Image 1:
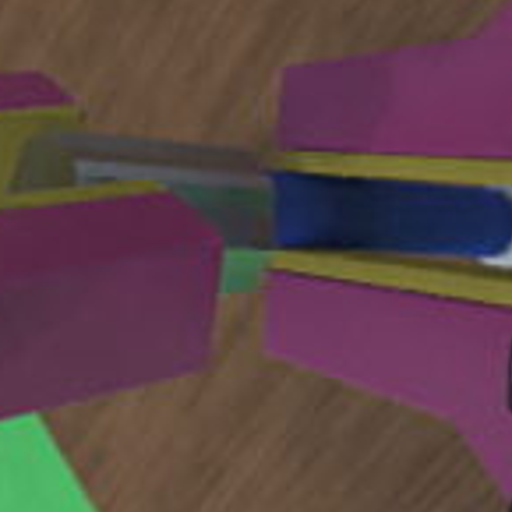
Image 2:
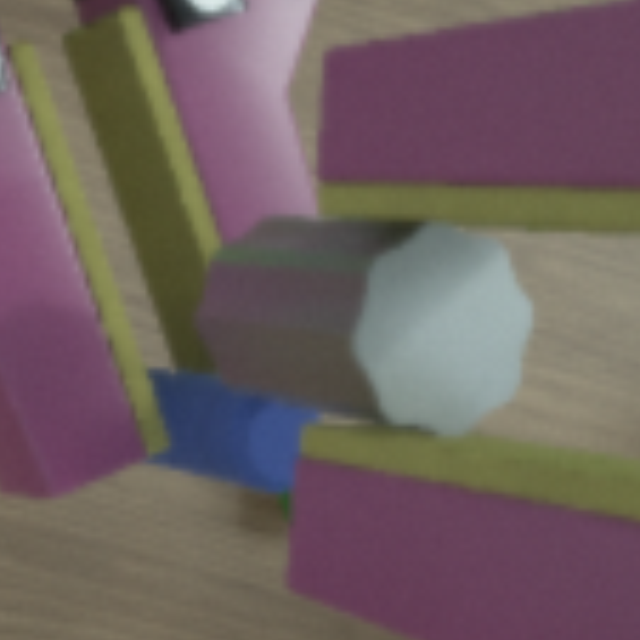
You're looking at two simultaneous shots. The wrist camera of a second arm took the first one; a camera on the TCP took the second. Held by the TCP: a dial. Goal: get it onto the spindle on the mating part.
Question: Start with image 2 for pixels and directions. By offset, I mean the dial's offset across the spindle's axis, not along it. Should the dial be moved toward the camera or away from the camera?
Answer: away from the camera

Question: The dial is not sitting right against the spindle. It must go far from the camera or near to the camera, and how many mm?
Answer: Far from the camera, by 3.5 mm.

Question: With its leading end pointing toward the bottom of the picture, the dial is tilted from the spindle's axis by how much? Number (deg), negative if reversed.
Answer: -1

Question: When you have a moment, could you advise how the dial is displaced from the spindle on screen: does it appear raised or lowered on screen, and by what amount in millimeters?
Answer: Raised, 10.0 mm

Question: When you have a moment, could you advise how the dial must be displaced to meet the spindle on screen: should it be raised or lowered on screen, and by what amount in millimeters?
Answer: Lowered, 10.0 mm
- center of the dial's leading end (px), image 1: [233, 222]
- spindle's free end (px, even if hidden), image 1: [192, 202]
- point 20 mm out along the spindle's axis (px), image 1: [24, 191]
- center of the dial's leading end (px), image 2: [276, 310]
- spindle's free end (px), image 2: [283, 439]
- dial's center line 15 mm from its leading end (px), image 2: [391, 323]
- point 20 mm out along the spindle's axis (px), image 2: [438, 468]
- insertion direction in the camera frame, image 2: [-0.38, 0.03, 0.92]
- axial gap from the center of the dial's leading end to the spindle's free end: 2.3 mm
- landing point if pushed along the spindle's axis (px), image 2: [260, 309]
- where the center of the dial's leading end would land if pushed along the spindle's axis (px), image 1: [252, 223]
